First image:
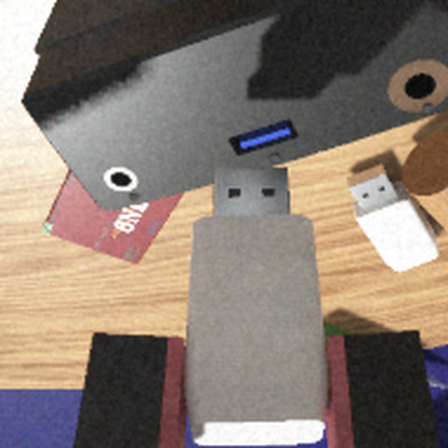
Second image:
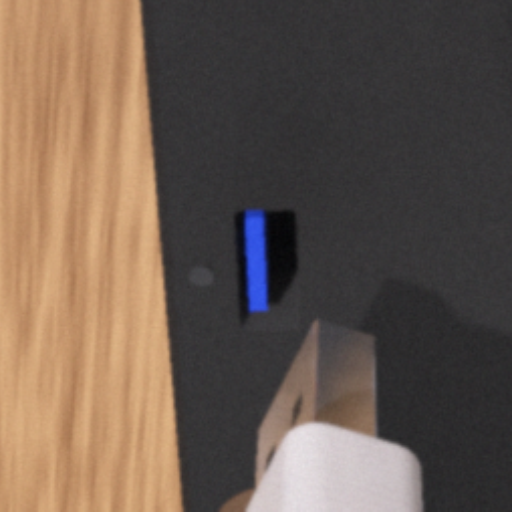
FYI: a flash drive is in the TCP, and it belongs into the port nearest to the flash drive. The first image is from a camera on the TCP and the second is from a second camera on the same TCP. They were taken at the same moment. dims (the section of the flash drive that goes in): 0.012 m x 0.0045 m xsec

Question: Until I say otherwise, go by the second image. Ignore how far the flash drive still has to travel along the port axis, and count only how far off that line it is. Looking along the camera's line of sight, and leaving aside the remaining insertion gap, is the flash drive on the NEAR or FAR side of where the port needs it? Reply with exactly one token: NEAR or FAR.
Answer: NEAR

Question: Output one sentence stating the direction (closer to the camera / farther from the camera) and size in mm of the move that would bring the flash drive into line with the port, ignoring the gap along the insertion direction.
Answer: Move it 1 mm farther from the camera.

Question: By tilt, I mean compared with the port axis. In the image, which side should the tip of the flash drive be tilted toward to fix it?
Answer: Left

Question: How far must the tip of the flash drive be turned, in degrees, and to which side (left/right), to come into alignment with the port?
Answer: 2 degrees, left

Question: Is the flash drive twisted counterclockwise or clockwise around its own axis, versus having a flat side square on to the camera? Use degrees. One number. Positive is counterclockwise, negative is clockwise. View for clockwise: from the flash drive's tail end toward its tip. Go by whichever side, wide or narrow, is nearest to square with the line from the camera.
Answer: -20

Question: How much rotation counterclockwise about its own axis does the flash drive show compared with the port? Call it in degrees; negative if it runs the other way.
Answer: -22
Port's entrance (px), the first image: x=263, y=138
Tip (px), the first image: x=251, y=176
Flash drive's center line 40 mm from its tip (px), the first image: x=256, y=395
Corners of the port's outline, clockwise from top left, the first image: x=227, y=138, x=290, y=118, x=299, y=137, x=237, y=156
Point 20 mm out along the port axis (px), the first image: x=265, y=219
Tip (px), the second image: x=315, y=383
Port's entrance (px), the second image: x=267, y=271
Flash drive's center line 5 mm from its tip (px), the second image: x=314, y=437
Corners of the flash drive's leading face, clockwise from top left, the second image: x=316, y=316, x=376, y=334, x=315, y=446, x=257, y=429
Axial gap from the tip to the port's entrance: 13 mm
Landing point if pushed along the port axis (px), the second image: x=312, y=261
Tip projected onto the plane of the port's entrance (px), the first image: x=250, y=126

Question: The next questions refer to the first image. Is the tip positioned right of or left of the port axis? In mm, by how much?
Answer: Left, 2 mm
